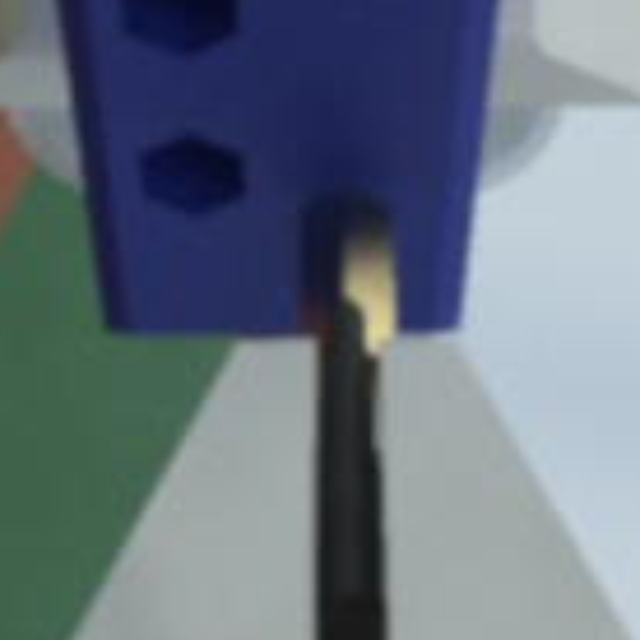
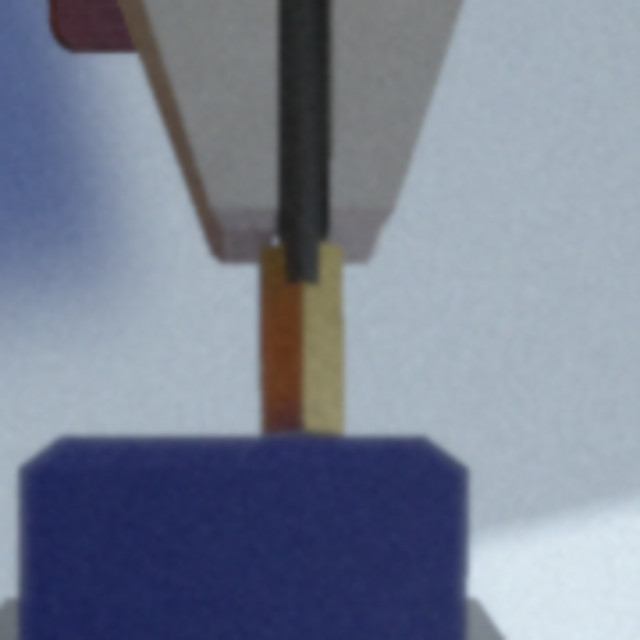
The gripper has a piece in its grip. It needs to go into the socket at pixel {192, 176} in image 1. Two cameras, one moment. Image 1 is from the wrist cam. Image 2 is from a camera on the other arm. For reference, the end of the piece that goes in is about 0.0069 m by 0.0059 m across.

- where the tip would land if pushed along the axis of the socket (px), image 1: (344, 199)
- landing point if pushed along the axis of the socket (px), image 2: (301, 469)
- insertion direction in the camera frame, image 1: [-0.01, -0.82, 0.58]
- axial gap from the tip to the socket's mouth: 2.2 mm
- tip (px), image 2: (301, 438)
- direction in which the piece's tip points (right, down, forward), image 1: [0.00, -0.81, 0.59]
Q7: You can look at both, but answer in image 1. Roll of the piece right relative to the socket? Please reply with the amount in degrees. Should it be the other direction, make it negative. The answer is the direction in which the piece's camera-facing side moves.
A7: -1.4
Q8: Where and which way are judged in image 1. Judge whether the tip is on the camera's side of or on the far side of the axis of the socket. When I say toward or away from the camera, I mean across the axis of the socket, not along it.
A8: far side
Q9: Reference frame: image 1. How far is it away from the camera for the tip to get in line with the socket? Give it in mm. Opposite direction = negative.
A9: -2.0
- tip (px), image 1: (345, 223)
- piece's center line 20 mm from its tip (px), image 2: (298, 158)
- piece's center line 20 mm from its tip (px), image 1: (348, 470)
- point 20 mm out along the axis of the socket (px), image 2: (162, 198)
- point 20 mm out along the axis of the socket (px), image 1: (181, 422)
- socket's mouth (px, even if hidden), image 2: (163, 473)
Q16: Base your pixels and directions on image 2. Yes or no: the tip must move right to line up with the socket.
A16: no
